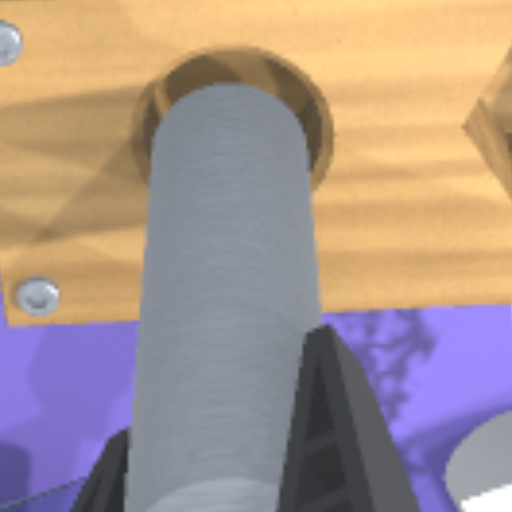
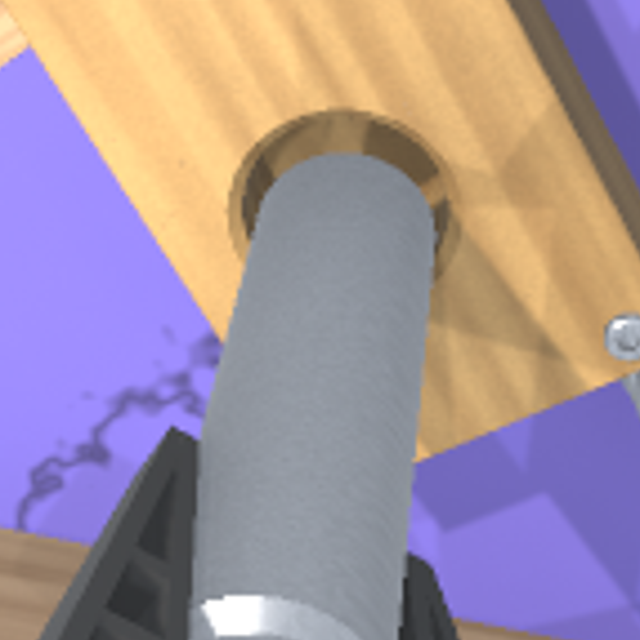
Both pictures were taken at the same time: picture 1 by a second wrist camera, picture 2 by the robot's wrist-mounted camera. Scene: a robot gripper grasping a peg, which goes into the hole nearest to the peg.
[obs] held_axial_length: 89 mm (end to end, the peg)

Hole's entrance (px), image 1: (232, 138)
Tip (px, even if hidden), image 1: (229, 148)
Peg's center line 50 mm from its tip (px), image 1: (230, 351)
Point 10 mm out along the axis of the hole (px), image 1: (229, 174)
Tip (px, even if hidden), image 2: (347, 227)
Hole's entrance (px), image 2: (344, 217)
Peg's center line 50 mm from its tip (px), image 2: (306, 455)
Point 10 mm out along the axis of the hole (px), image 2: (341, 257)
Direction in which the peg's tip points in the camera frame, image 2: [0.09, -0.49, 0.87]
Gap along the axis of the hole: 2.2 mm
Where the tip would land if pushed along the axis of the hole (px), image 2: (347, 218)
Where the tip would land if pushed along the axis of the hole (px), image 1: (230, 140)
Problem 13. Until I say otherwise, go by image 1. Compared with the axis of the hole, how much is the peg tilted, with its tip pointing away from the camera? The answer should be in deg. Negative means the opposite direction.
1.5
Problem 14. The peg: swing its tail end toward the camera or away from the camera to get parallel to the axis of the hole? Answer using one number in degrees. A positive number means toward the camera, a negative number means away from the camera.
-1.5
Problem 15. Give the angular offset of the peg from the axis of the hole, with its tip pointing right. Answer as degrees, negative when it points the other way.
-2.2
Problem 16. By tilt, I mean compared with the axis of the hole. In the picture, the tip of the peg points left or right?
left
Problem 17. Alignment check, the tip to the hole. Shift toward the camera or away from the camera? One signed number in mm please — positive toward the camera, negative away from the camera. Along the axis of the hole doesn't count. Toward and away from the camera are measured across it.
0.3
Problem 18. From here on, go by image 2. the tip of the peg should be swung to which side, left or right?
left
